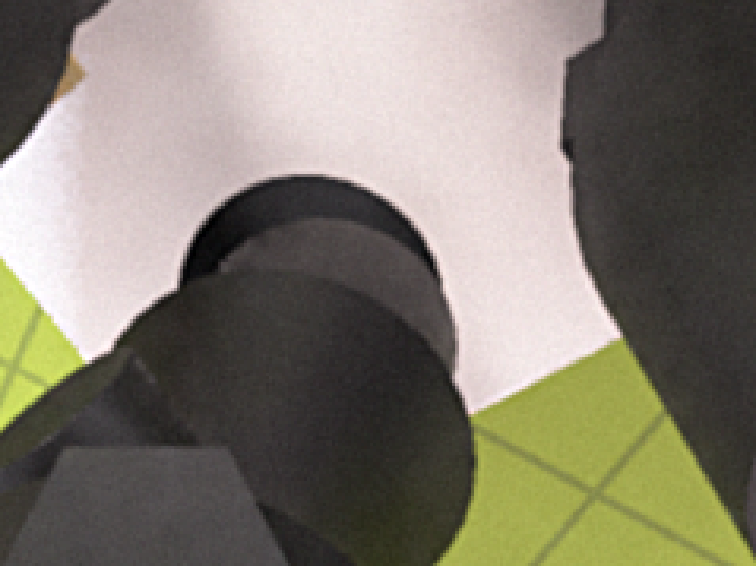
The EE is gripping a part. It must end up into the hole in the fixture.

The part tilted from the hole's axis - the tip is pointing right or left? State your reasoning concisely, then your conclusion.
Tip at (327, 341)
20 mm back along its center line: (280, 448)
If it were straight, that would be at (292, 454)
The difference has a component of 13.7 px left
At about 12.15 px/mm, that's 13.7 / 12.15 = 1.1 mm
Its rear end leans asin(1.1 / 20) = 3° that way, so its tip points right
=> Right
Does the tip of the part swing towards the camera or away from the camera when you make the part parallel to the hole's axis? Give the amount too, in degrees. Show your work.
If it were straight, the part would be seen about 28° from end-on
It's seen about 28° from end-on
Its rear end leans 28 - 28 = 0°
=> 0°
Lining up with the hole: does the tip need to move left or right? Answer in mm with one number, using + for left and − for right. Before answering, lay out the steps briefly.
Tip at (327, 341), hole at (307, 307)
Gap along the axis ≈ 8.0 mm
Pushed straight in, it lands at (339, 303)
Its miss has a component of 28.9 px right
Scale that way ≈ 10.32 px/mm
Offset = 28.9 / 10.32 = 2.8 mm
=> 2.8
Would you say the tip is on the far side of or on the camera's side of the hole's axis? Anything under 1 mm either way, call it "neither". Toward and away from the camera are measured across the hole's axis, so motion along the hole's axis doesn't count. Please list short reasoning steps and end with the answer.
Tip at (327, 341), hole at (307, 307)
Gap along the axis ≈ 8.0 mm
Pushed straight in, it lands at (339, 303)
Its miss has a component of 13.2 px towards the camera
Scale that way ≈ 9.59 px/mm
Offset = 13.2 / 9.59 = 1.4 mm
=> Camera's side
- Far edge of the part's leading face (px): (293, 443)
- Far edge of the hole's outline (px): (272, 418)
